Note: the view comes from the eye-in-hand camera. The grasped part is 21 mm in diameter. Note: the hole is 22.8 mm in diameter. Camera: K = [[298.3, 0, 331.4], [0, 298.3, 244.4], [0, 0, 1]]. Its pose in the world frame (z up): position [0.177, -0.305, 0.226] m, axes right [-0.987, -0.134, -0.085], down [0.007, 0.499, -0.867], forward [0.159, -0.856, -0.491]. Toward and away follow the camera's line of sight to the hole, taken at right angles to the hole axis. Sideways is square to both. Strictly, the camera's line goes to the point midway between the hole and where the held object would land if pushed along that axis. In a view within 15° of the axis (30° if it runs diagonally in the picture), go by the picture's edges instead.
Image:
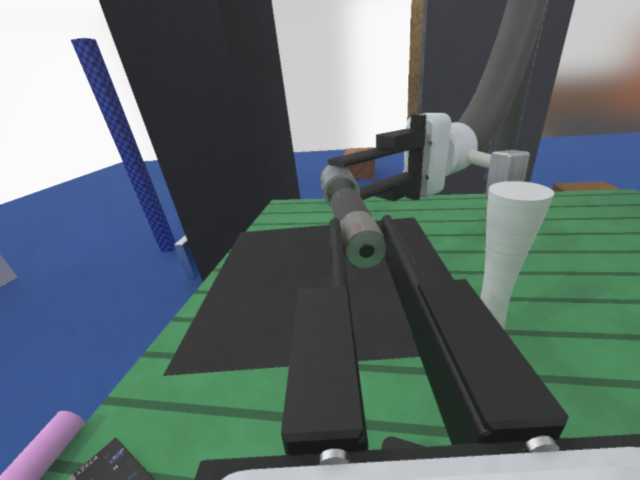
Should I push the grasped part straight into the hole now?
Yes. It's lined up and straight, so guide it straight in.
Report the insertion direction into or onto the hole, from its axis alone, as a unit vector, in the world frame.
[0.23, -0.97, -0.04]
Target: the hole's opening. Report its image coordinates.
(341, 192)
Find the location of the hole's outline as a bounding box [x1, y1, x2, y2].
[326, 177, 356, 207]
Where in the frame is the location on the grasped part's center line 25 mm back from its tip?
(351, 216)
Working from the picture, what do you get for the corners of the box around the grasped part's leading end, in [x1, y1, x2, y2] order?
[330, 187, 360, 217]
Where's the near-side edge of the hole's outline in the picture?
(335, 178)
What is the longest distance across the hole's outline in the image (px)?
31
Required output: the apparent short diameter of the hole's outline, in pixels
29
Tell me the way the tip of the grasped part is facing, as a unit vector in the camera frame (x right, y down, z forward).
[-0.10, -0.45, 0.89]
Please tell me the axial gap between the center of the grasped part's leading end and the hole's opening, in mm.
21.9
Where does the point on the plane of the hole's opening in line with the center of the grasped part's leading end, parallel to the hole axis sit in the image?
(341, 193)
